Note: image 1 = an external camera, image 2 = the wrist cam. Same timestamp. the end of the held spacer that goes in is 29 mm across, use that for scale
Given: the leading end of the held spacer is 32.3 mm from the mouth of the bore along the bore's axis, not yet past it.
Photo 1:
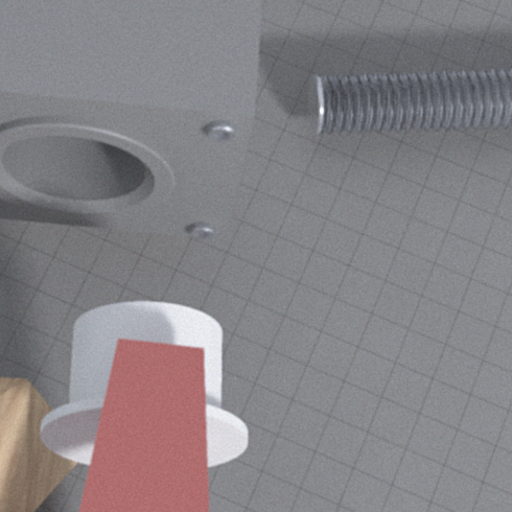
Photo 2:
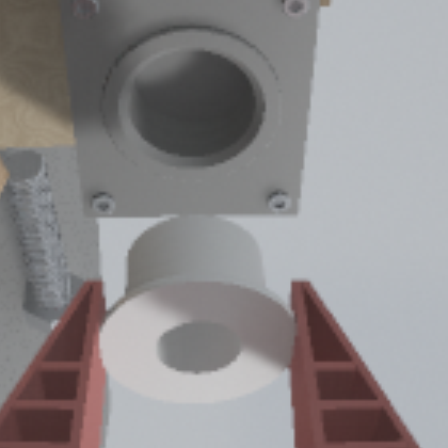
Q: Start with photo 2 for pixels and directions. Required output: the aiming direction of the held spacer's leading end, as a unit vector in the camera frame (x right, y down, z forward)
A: [-0.04, -0.75, 0.66]
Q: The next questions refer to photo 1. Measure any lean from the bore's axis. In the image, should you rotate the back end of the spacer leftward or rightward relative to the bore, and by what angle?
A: Leftward, 2.8°
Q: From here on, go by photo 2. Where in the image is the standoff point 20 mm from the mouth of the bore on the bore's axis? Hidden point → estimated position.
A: (192, 161)
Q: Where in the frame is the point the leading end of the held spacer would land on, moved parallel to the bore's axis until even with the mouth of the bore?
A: (192, 172)
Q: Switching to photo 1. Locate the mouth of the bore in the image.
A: (72, 176)
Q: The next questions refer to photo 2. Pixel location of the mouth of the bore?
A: (191, 110)
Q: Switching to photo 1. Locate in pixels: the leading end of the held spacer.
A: (147, 331)
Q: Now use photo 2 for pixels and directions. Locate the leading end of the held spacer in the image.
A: (194, 264)
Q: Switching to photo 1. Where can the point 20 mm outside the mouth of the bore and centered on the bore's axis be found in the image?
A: (62, 265)
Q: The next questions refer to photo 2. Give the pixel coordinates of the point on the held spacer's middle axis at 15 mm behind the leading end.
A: (197, 319)
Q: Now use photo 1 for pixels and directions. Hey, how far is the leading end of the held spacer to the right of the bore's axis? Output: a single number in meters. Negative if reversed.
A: 0.018
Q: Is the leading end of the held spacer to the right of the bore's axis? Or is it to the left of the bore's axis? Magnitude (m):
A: right, 0.018 m
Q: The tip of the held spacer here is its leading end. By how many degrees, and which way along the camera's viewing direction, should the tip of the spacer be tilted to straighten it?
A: 1.6° toward the camera
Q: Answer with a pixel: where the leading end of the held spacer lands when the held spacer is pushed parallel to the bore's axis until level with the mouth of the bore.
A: (161, 184)
